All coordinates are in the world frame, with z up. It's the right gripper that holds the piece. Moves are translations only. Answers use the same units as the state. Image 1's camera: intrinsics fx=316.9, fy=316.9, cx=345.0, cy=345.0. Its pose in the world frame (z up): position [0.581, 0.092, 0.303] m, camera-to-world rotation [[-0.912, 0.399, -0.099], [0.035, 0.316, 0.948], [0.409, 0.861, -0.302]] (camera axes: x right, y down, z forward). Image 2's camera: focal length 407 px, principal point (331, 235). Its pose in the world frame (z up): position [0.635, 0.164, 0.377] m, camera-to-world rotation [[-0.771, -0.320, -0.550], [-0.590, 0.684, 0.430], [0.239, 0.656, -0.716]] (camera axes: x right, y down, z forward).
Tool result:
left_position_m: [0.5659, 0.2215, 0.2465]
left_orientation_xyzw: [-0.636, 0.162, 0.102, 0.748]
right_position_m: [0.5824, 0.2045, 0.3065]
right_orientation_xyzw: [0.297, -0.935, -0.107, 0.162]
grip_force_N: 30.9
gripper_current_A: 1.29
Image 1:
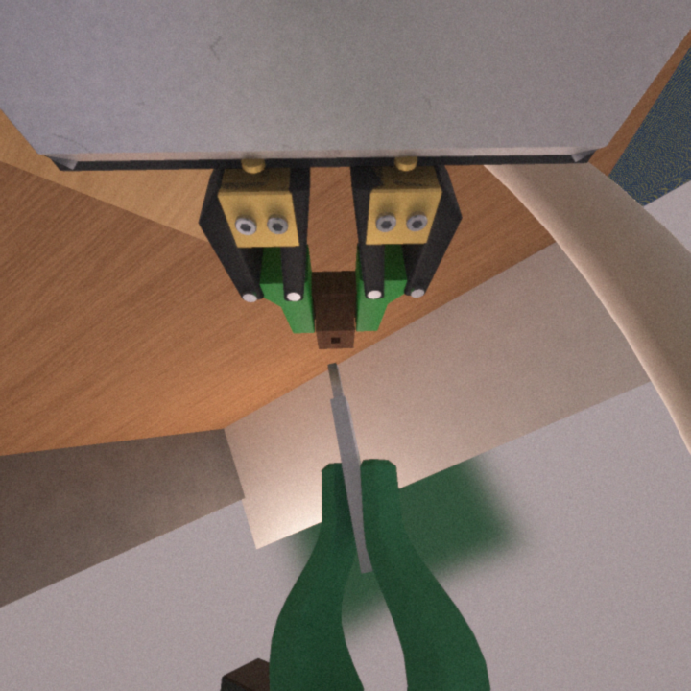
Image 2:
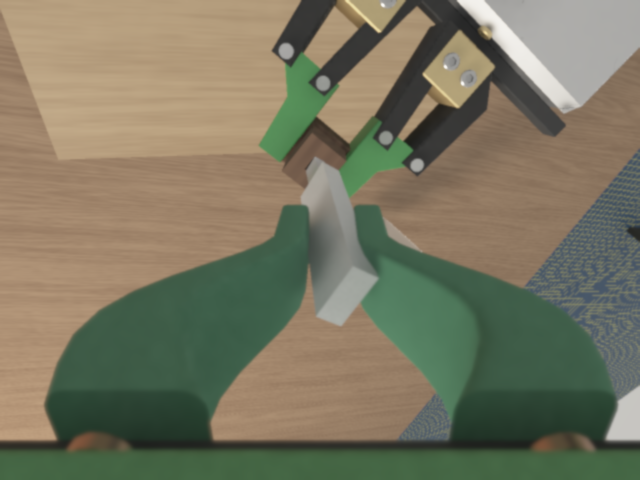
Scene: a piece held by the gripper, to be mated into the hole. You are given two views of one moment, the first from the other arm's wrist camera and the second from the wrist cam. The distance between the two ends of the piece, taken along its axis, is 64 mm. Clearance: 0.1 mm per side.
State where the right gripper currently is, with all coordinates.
[0.5824, 0.2045, 0.3065]

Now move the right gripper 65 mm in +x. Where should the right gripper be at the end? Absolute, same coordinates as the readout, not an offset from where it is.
[0.6474, 0.2045, 0.3065]
